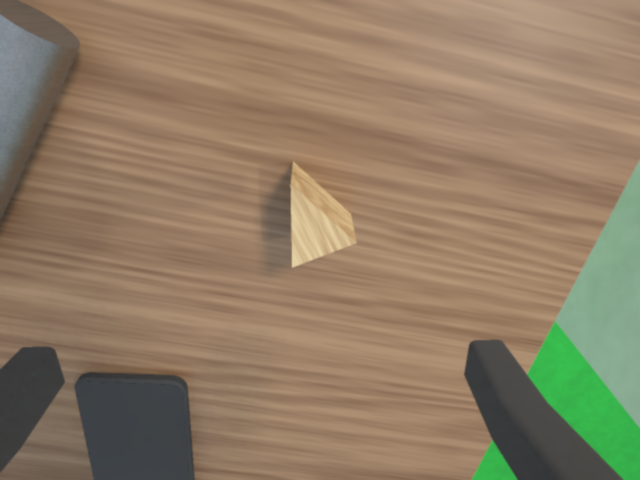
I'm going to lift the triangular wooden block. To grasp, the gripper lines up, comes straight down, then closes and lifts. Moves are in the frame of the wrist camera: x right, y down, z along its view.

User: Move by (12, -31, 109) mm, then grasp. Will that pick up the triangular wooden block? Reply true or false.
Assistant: false
